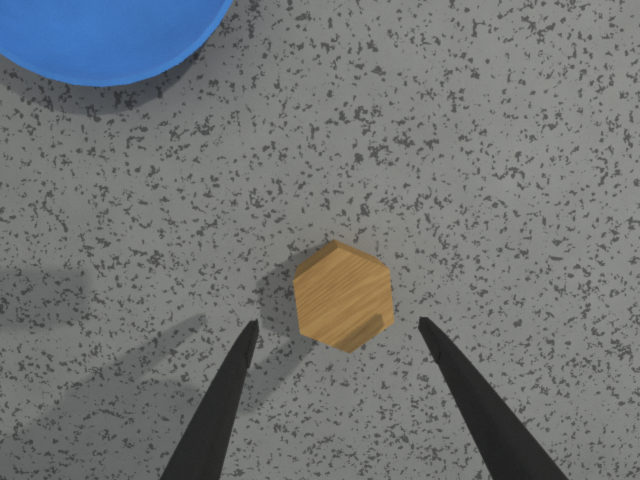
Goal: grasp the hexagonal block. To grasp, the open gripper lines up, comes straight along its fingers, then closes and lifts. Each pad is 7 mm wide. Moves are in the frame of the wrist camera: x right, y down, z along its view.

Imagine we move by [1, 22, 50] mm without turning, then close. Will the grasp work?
No

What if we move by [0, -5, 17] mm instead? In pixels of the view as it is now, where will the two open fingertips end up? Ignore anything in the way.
[265, 306] and [407, 303]

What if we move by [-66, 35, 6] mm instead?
[123, 394] and [277, 391]

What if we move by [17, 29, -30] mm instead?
[287, 432] and [494, 427]

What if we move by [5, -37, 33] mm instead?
[279, 243] and [407, 241]
